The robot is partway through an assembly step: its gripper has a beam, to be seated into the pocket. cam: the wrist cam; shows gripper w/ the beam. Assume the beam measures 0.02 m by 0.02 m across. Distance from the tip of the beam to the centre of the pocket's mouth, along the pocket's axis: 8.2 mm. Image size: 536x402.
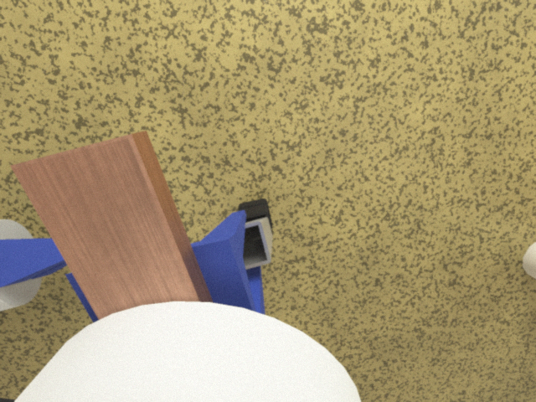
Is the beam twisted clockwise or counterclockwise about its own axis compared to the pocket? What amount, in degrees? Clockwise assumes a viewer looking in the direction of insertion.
Counterclockwise, 2.5°
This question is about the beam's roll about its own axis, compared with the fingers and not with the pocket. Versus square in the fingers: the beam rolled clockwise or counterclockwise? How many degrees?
Counterclockwise, 0.2°
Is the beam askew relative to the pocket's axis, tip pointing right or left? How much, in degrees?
Right, 3.7°
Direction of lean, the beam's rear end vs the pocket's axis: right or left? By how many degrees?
Left, 3.7°
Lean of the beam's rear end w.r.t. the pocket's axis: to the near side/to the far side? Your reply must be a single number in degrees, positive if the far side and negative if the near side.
-21.5
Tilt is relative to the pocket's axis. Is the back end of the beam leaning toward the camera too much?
Yes
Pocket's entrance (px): [256, 227]
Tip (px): [260, 229]
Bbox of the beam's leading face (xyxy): [247, 216, 273, 242]
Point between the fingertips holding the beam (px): [247, 237]
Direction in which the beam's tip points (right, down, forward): [0.00, 0.04, 1.00]
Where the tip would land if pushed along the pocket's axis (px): [259, 226]
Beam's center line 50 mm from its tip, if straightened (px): [263, 256]
